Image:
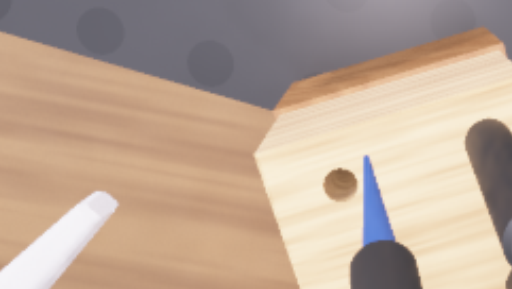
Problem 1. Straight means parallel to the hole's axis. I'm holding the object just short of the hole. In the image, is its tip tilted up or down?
Up

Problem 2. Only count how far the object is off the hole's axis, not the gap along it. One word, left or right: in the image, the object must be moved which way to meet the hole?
left

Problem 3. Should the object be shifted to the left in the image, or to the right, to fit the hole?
It should be shifted to the left.

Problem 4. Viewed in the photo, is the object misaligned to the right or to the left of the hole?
Right

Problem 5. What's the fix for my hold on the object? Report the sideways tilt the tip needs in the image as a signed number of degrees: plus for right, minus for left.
3.9°

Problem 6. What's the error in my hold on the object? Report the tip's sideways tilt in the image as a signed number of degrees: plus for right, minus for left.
-3.9°

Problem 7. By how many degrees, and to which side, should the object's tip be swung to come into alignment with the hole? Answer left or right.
3.9 degrees, right

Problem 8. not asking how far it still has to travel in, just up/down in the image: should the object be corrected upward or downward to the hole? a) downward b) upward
a

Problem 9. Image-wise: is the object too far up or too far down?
Too far up
